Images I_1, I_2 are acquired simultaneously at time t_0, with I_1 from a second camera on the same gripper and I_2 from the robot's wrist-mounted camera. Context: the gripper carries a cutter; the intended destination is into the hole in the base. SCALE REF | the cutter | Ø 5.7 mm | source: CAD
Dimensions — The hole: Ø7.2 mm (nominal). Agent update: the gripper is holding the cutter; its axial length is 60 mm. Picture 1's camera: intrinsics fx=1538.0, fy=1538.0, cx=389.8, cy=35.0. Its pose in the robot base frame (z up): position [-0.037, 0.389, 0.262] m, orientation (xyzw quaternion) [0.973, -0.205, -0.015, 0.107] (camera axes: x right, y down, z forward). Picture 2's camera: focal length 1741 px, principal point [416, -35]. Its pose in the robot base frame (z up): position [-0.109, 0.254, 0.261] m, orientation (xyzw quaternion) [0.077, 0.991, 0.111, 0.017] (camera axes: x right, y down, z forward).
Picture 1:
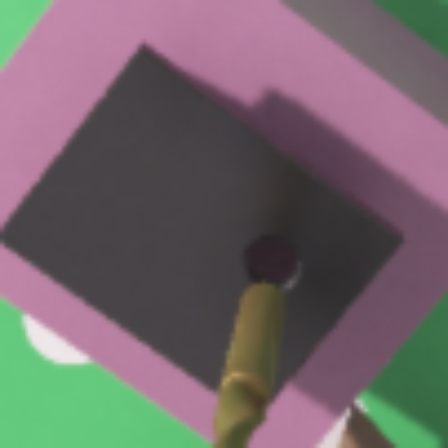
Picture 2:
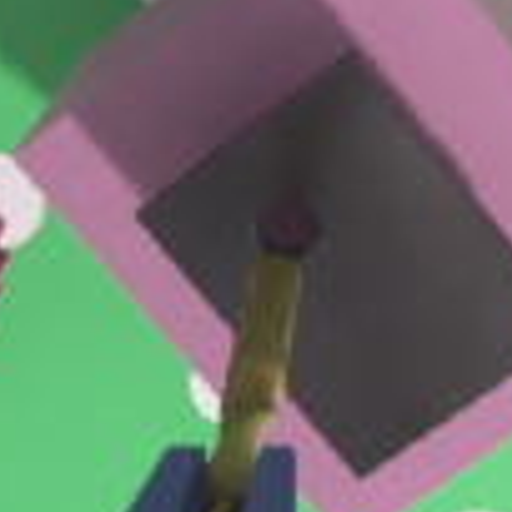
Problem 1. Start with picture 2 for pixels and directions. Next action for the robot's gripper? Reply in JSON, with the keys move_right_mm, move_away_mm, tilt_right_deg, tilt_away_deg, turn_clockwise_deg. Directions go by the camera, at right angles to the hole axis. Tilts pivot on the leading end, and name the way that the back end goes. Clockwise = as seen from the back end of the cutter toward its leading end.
{"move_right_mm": -0.1, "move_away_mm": 0.0, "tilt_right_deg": -1, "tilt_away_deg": 0, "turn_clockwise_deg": 0}
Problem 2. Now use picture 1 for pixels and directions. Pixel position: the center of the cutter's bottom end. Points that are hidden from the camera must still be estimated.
[264, 302]
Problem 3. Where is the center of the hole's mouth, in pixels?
[271, 264]
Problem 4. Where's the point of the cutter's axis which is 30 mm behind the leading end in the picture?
[242, 411]
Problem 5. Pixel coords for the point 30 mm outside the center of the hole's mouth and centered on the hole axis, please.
[255, 357]
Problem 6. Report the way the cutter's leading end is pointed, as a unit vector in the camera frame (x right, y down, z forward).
[0.00, -0.22, 0.98]
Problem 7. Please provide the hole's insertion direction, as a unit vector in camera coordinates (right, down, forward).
[-0.01, -0.21, 0.98]
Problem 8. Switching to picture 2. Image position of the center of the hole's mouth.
[285, 231]
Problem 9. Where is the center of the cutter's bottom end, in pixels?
[275, 275]
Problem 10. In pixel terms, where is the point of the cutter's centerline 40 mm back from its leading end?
[240, 452]
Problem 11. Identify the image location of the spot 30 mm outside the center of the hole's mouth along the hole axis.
[259, 340]
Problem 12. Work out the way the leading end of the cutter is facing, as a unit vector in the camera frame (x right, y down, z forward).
[0.00, -0.22, 0.98]
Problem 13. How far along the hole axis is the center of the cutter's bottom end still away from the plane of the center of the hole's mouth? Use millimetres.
13.2 mm
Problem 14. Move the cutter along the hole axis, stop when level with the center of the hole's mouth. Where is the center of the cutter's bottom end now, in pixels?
[286, 231]
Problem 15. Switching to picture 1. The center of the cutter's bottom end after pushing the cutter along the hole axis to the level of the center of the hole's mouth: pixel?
[270, 264]
